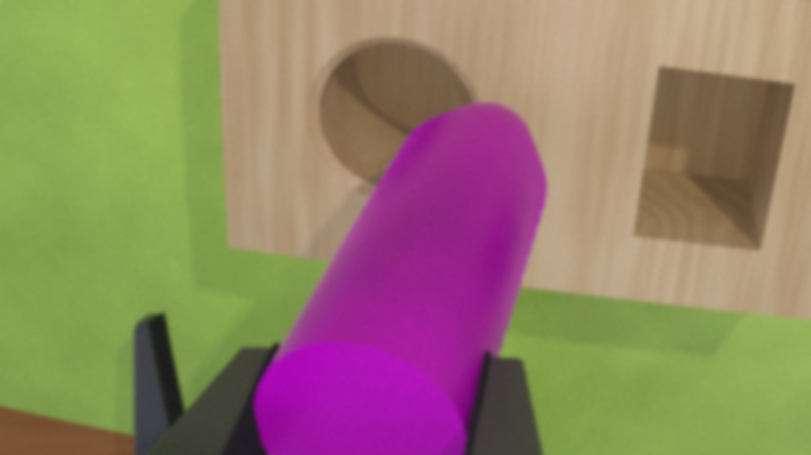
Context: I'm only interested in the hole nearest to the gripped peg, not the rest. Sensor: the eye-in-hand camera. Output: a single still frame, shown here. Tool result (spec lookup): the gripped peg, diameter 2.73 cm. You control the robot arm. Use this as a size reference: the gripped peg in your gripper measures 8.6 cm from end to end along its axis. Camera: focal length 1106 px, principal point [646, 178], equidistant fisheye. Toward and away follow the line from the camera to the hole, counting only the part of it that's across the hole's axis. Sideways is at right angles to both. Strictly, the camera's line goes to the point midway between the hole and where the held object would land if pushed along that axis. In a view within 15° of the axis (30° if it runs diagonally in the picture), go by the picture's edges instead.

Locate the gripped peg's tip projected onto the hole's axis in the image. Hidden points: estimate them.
[384, 144]

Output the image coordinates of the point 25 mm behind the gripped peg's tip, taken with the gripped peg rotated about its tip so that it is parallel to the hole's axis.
[468, 209]

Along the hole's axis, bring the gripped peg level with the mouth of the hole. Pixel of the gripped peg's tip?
[494, 124]

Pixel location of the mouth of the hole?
[394, 123]

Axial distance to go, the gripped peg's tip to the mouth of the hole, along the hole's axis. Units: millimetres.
9.6 mm

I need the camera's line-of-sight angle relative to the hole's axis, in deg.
27

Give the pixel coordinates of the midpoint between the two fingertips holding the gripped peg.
[384, 377]

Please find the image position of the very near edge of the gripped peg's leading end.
[504, 106]

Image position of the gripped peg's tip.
[487, 145]

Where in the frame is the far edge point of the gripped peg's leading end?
[471, 183]

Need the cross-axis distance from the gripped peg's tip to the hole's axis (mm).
20.0
